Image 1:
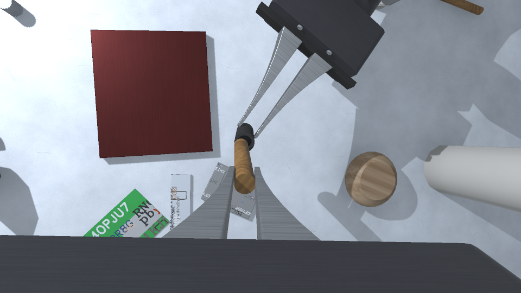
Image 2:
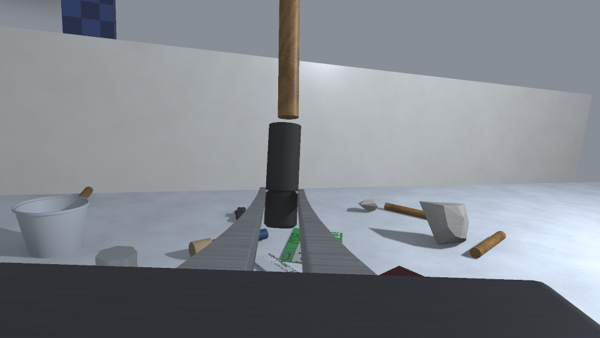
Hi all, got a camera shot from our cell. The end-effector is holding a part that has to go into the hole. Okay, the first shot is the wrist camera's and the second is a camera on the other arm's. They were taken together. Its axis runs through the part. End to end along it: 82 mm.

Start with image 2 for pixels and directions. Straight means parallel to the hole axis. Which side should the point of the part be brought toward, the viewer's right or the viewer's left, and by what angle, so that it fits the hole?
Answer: The viewer's left, 2°
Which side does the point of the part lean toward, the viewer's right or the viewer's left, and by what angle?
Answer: The viewer's right, 2°
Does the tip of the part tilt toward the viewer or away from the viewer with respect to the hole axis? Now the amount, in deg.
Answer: Away, 1 degree
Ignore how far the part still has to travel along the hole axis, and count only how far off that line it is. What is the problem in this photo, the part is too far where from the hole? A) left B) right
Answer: B
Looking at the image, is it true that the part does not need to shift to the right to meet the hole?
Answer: Yes
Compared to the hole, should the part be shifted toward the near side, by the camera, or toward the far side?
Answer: Toward the near side, 2 mm.
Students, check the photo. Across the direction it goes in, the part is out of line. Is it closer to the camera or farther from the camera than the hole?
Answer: Farther
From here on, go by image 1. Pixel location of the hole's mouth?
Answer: (244, 142)
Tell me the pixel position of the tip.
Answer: (241, 145)
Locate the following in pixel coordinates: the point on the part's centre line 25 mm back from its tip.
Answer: (241, 153)
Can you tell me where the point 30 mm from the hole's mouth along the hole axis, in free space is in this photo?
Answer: (243, 152)
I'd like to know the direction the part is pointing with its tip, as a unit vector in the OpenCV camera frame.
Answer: [-0.09, -0.23, 0.97]
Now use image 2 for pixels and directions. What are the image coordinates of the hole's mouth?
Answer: (285, 125)
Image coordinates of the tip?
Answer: (288, 117)
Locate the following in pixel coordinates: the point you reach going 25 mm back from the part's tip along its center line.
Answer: (288, 67)
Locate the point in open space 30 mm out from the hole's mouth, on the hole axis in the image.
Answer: (288, 65)
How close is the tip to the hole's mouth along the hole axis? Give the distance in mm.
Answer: 5 mm
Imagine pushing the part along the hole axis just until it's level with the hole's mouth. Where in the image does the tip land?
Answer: (287, 126)
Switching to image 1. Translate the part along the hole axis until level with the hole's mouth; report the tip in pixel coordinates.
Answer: (241, 143)
